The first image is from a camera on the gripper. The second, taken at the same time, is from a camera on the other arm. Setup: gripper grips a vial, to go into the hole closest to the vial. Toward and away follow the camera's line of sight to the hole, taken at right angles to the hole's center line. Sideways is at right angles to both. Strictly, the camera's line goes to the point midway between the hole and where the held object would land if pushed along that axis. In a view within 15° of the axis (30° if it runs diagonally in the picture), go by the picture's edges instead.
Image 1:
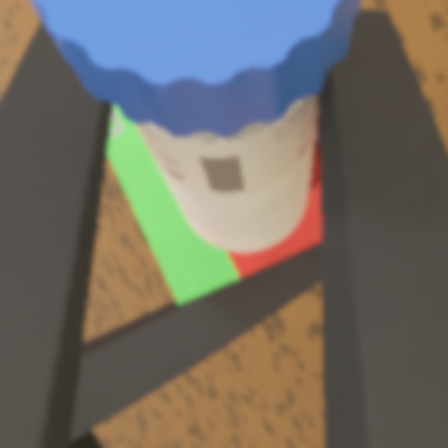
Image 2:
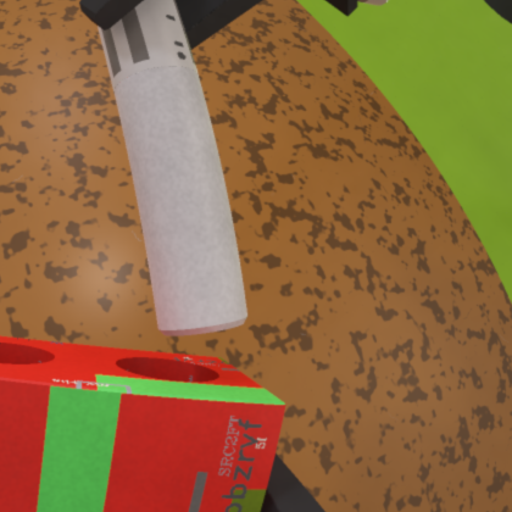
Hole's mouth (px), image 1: (259, 141)
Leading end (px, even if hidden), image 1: (244, 191)
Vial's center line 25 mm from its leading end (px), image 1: (235, 147)
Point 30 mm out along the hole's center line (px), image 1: (269, 153)
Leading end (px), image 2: (203, 328)
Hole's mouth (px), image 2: (167, 368)
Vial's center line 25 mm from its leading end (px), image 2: (177, 174)
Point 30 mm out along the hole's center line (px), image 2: (185, 191)
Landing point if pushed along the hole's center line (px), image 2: (196, 376)
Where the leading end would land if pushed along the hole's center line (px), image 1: (242, 186)
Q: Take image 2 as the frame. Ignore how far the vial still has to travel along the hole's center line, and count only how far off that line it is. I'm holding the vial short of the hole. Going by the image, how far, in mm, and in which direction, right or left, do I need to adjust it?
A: 5.1 mm, left
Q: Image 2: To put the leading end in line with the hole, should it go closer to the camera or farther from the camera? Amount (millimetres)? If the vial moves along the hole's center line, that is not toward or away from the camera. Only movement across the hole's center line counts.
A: 3.1 mm farther
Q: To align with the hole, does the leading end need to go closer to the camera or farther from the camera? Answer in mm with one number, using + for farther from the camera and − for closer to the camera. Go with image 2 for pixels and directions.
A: 3.1
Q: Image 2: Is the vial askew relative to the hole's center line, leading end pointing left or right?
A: Right
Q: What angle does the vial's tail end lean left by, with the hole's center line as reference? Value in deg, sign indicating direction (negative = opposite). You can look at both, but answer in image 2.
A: 15
